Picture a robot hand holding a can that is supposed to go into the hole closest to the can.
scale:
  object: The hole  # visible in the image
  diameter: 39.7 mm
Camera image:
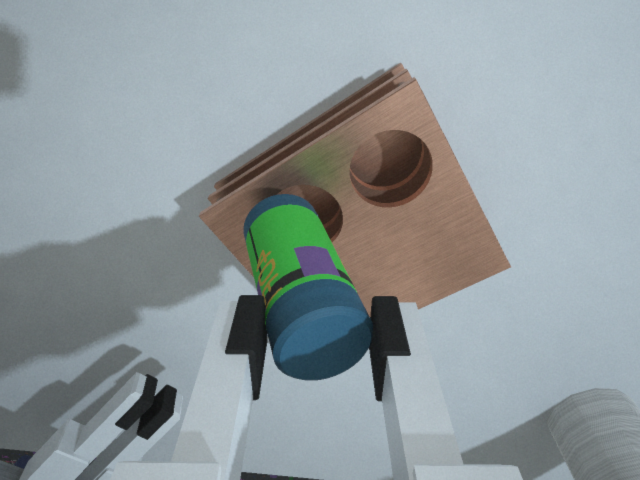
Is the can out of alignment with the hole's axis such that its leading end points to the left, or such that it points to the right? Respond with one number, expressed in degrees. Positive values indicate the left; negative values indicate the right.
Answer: 16.3
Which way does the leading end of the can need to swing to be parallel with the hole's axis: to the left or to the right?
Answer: Right
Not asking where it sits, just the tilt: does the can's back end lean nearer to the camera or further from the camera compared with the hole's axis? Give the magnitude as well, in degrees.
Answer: 2.3° further
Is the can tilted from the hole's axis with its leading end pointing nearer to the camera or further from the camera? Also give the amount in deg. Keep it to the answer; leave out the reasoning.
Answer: 2.3° nearer
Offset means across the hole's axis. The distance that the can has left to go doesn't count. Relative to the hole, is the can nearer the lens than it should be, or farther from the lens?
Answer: Nearer
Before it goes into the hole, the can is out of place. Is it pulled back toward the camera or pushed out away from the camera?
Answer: Pulled back
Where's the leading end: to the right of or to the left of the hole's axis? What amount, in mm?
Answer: 12 mm left
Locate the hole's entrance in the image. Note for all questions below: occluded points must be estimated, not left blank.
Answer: [304, 220]
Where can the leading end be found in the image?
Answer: [280, 224]
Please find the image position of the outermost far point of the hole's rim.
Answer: [300, 252]
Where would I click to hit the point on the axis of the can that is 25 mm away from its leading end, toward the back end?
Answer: [291, 255]
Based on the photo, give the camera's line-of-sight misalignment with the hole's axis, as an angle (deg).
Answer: 29.0
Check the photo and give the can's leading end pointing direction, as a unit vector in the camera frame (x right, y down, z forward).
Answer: [-0.27, -0.56, 0.78]
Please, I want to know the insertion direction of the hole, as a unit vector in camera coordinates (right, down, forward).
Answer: [0.01, -0.52, 0.85]
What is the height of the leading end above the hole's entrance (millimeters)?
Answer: 12
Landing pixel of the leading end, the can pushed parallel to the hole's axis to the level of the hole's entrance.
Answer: [282, 213]
